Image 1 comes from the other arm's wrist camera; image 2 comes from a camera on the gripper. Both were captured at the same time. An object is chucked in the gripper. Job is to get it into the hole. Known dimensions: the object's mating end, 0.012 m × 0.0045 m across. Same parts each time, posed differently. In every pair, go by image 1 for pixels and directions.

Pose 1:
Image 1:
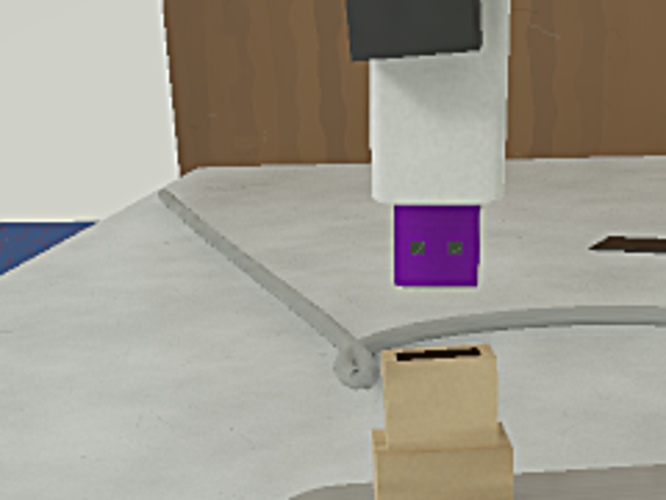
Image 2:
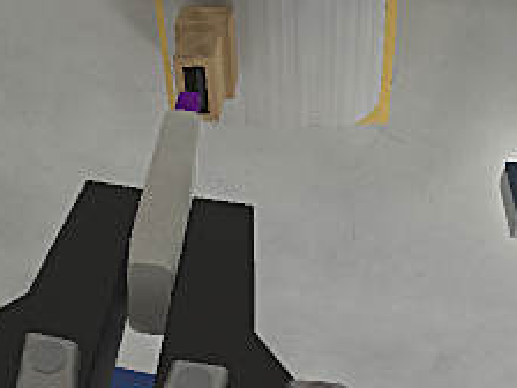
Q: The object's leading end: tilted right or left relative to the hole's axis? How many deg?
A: Left, 2°
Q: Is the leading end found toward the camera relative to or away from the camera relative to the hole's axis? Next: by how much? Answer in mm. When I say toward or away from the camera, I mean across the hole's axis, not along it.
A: Away, 0.1 mm
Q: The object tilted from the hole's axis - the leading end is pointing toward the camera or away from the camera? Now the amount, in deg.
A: Away, 3°
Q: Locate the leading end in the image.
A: (436, 283)
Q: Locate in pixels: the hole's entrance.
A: (438, 354)
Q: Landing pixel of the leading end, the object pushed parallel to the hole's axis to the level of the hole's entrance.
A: (438, 354)

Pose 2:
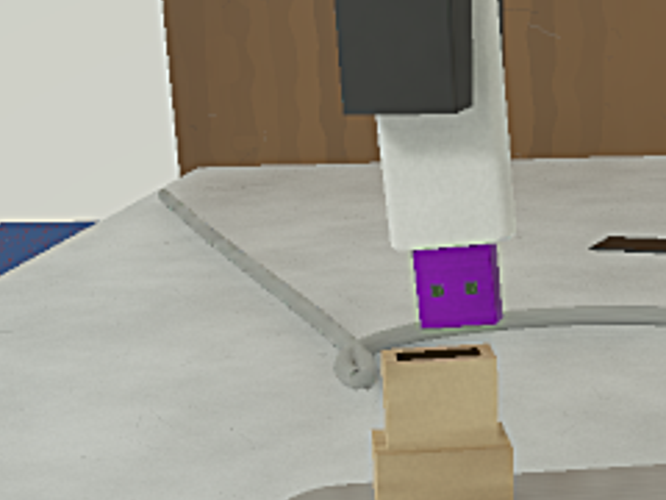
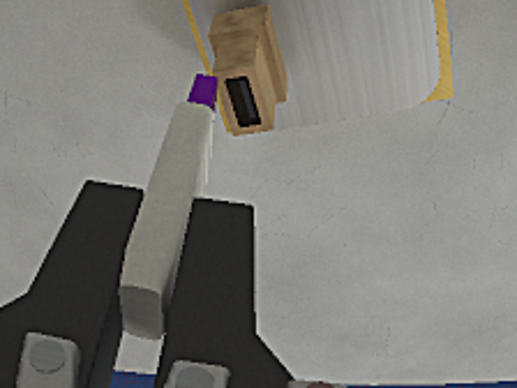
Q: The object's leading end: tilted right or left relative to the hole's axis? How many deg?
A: Right, 5°
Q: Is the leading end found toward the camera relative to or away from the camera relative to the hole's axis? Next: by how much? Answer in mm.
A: Away, 6.9 mm
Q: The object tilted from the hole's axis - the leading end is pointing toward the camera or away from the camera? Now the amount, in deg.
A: Toward, 4°
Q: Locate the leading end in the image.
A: (462, 324)
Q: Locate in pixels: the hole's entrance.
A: (438, 354)
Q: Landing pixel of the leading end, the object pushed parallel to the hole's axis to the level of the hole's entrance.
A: (462, 341)

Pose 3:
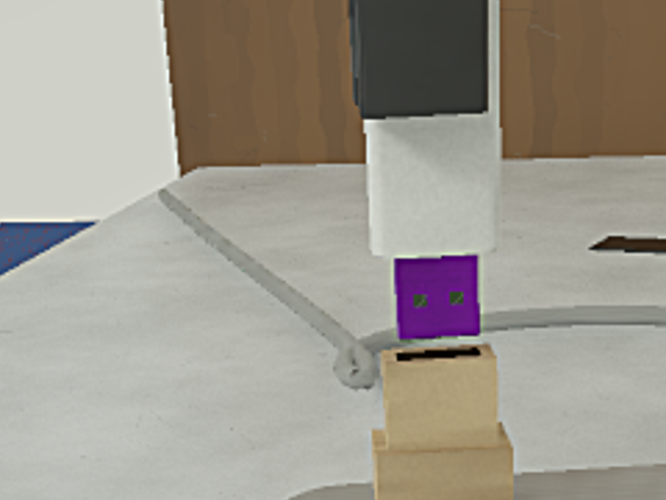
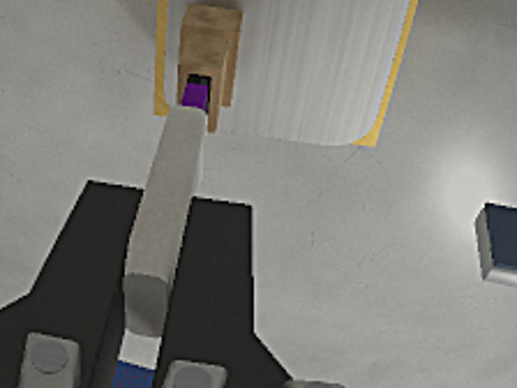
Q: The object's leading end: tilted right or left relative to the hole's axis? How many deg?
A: 0°
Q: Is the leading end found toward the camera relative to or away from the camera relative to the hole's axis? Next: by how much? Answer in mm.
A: 0.0 mm
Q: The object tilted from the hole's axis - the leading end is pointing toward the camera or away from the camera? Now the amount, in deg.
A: 0°
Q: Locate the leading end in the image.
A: (437, 334)
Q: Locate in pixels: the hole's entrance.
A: (438, 354)
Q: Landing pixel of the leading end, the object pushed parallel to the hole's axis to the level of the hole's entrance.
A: (438, 354)
